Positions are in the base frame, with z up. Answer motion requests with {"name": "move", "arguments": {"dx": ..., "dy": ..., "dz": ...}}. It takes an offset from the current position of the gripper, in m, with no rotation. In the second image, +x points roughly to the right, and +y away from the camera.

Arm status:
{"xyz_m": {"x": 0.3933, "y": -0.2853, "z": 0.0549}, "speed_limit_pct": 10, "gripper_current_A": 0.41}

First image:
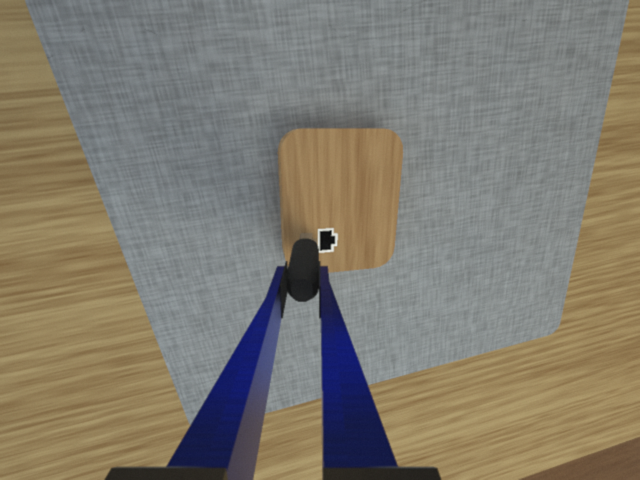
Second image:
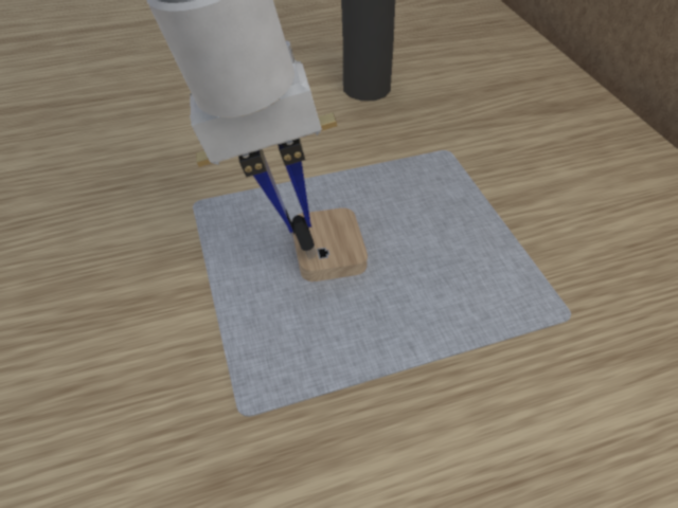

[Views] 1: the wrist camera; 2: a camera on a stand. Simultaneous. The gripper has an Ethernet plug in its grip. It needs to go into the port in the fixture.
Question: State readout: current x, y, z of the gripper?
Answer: {"x": 0.3933, "y": -0.2853, "z": 0.0549}
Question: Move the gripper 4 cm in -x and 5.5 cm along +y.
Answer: {"name": "move", "arguments": {"dx": -0.0400, "dy": 0.0550, "dz": 0.0000}}
